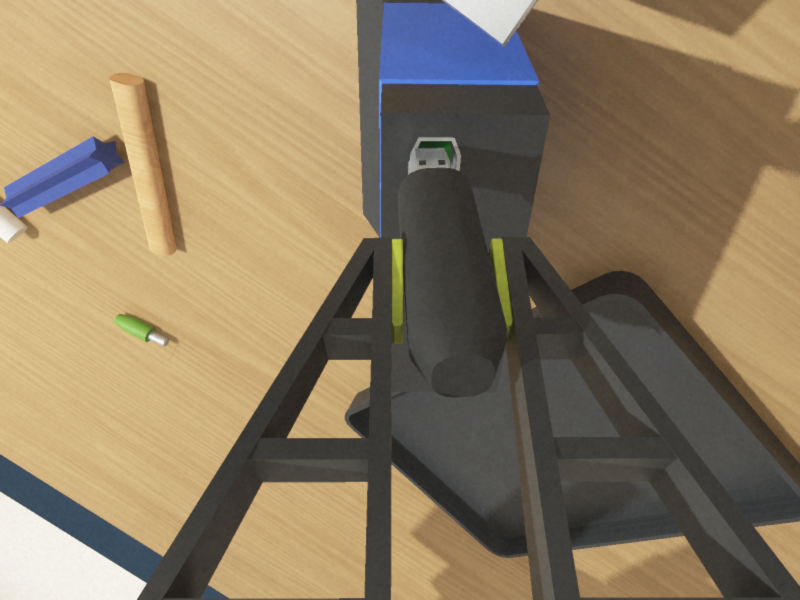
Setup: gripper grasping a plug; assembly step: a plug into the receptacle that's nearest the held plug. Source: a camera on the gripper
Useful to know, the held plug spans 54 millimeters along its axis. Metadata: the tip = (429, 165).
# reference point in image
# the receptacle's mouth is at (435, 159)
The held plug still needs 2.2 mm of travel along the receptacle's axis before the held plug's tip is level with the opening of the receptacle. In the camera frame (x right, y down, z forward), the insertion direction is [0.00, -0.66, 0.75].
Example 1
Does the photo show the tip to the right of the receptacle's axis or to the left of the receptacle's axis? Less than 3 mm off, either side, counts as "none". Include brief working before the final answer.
Tip at (429, 165), receptacle at (435, 159)
Gap along the axis ≈ 2.2 mm
Pushed straight in, it lands at (428, 159)
Its miss has a component of 6.7 px left
Scale that way ≈ 5.11 px/mm
Offset = 6.7 / 5.11 = 1.3 mm
Answer: none

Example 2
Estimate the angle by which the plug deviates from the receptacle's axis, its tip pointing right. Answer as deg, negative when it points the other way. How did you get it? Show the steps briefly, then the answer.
Tip at (429, 165)
50 mm back along its center line: (459, 354)
If it were straight, that would be at (444, 355)
The difference has a component of 15.0 px right
At about 7.69 px/mm, that's 15.0 / 7.69 = 2.0 mm
Its back end leans asin(2.0 / 50) = 2° that way, so its tip points left
Answer: -2

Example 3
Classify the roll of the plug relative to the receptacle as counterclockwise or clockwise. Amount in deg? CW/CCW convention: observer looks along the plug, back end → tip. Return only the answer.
1 degree counterclockwise

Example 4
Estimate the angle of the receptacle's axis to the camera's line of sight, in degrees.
29

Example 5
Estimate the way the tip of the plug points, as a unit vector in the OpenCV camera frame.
[-0.04, -0.66, 0.75]

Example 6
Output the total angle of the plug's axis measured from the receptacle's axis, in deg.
2
